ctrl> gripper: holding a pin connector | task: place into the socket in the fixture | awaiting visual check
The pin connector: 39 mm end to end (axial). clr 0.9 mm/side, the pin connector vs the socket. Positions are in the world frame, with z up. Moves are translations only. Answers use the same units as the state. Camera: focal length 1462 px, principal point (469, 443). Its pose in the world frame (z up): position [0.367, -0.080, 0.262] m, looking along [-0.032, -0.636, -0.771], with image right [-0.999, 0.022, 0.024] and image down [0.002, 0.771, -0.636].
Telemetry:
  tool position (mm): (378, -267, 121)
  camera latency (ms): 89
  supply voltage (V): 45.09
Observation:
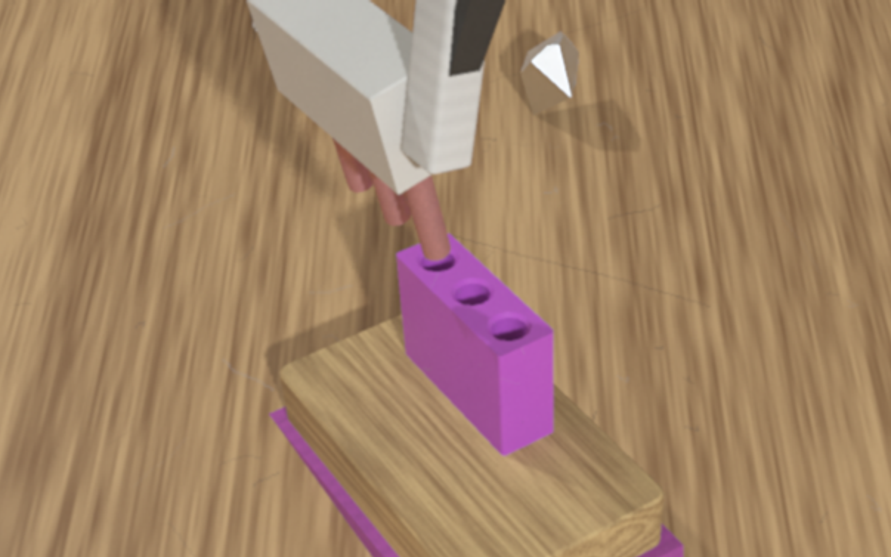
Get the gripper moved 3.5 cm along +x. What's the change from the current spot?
(35, 0, 0)
